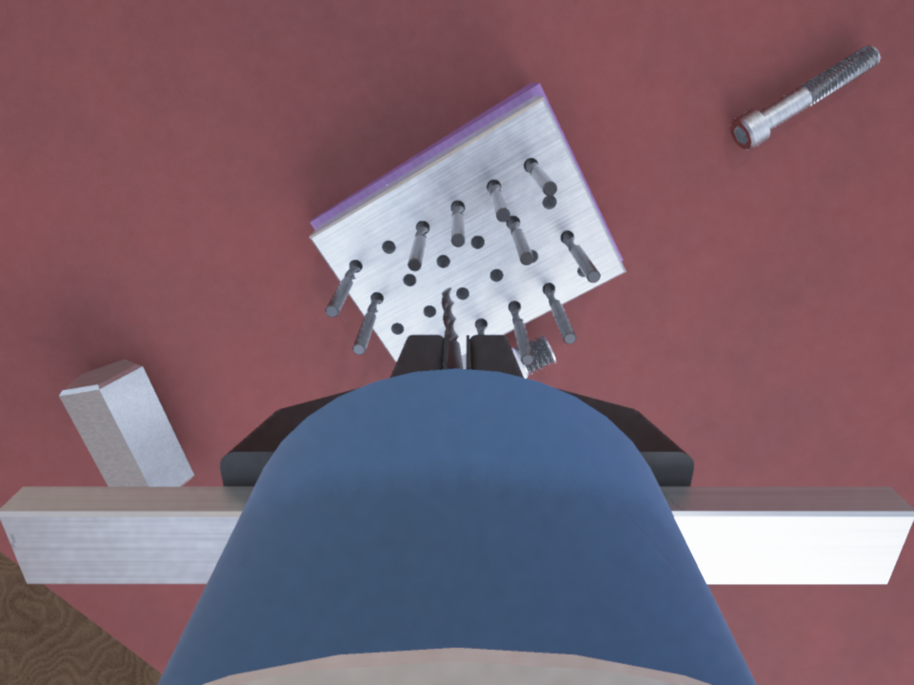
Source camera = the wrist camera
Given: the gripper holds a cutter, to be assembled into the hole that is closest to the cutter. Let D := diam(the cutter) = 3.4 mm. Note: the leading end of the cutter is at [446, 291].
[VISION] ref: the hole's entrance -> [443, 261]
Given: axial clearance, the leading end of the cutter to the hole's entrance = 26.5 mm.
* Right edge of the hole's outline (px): [450, 261]
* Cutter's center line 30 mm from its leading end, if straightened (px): [444, 336]
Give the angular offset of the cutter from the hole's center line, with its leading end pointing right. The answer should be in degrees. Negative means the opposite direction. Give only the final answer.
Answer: -4
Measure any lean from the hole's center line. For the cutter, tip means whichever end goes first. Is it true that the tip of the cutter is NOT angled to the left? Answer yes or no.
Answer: no
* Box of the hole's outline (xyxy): [436, 254, 450, 268]
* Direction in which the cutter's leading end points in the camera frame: [-0.06, -0.51, 0.86]
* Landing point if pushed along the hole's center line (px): [448, 262]
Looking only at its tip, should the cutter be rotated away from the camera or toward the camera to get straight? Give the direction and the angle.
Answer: Away from the camera, 6°
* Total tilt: 7°
